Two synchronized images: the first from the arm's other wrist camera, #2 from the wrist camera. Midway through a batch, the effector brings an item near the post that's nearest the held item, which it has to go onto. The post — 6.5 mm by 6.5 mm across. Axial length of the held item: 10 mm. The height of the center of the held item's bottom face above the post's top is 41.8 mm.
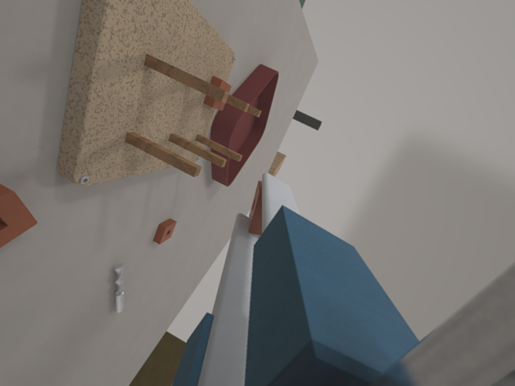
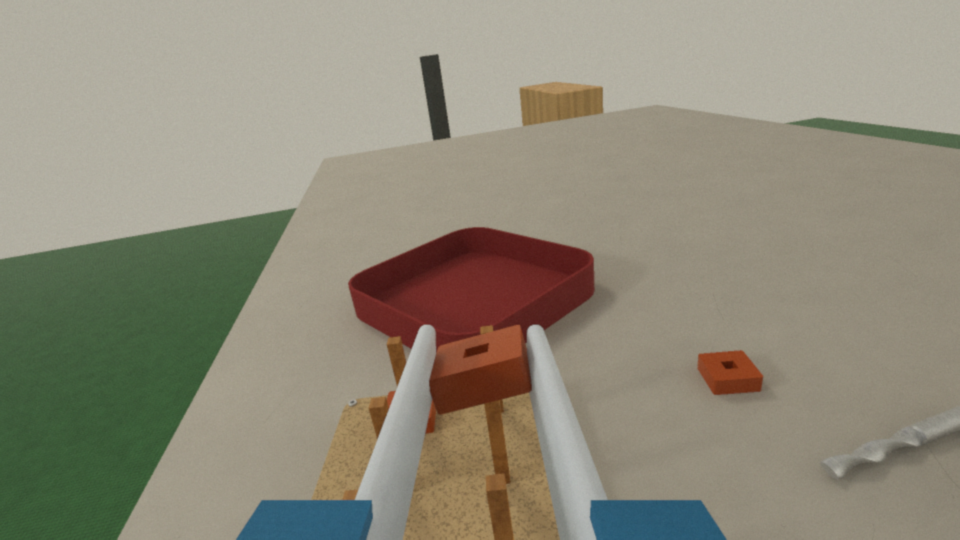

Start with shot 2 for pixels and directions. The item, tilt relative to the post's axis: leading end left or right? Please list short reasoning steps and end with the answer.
Leading end at (486, 383)
10 mm back along its center line: (476, 351)
If it were straight, that would be at (482, 354)
The difference has a component of 5.2 px left
At about 3.49 px/mm, that's 5.2 / 3.49 = 1.5 mm
Its rear end leans asin(1.5 / 10) = 9° that way, so its leading end points right
Answer: Right
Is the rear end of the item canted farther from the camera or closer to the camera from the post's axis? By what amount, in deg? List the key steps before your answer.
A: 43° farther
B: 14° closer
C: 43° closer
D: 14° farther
Leading end at (486, 383)
10 mm back along its center line: (476, 351)
If it were straight, that would be at (482, 354)
The difference has a component of 4.8 px farther from the camera
At about 1.97 px/mm, that's 4.8 / 1.97 = 2.4 mm
Its rear end leans asin(2.4 / 10) = 14° that way, so its leading end points closer to the camera
Answer: D
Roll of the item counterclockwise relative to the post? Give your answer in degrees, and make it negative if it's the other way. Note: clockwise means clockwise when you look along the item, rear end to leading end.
-2
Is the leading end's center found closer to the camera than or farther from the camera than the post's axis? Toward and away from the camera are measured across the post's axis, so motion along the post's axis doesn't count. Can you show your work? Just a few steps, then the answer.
Shot 2: leading end at (486, 383), post at (495, 482)
Shot 1: leading end at (253, 204), post at (197, 171)
Let g be the gap along the axis, d the offset away from shot 2's camera, and s the offset to the right in shot 2
s ≈ 1.9 mm
In shot 2 it looks 26.7 mm out along the axis: 0.67 g + 0.74 d - 0.01 s = 26.7
In shot 1 it looks 38.9 mm out along the axis: 0.94 g + 0.32 d + 0.14 s = 38.9
Solving: g = 41.6 mm, d = -1.6 mm
Answer: Closer
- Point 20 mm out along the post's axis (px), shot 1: (225, 185)
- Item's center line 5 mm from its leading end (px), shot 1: (261, 206)
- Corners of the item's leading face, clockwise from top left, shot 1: (258, 179), (259, 190), (248, 233), (248, 215)
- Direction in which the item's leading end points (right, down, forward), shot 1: [-0.97, -0.24, -0.09]
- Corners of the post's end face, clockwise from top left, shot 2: (485, 475), (504, 473), (505, 489), (486, 491)
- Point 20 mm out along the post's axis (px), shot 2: (488, 436)
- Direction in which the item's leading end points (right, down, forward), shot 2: [0.29, 0.94, 0.19]
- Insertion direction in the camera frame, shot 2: [0.12, 0.90, 0.42]
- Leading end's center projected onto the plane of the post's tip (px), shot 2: (501, 485)
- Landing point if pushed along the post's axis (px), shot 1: (195, 175)
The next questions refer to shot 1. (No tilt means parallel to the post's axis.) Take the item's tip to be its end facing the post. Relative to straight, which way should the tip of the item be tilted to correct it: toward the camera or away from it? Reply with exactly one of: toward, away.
away
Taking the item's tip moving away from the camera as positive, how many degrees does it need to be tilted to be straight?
10°
